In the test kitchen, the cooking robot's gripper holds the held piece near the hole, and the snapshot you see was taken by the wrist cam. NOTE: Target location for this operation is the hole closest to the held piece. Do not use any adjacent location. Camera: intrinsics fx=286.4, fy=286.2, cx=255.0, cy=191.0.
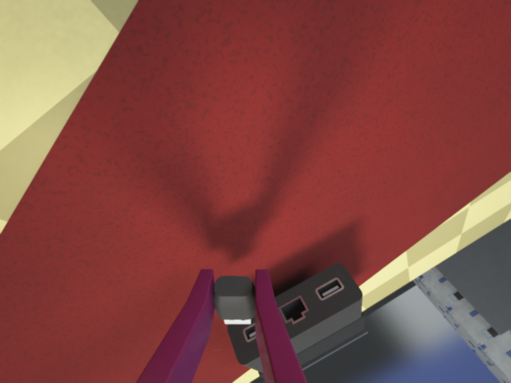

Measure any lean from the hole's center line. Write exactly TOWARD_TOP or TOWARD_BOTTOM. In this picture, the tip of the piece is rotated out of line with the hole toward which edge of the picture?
TOWARD_BOTTOM

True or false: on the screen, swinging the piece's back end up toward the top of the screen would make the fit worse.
True

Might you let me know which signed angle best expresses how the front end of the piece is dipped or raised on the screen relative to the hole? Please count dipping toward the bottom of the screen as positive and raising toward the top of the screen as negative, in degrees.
+6°

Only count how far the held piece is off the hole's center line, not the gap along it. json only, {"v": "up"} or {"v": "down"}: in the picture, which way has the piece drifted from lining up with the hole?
{"v": "down"}

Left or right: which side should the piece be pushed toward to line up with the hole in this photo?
right

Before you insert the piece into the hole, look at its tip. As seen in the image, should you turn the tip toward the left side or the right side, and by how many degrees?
The right side, 15 degrees

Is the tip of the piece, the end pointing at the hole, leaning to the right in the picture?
No

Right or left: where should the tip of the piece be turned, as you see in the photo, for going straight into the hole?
right

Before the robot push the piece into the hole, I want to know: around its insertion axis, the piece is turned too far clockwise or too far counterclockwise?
Too far clockwise
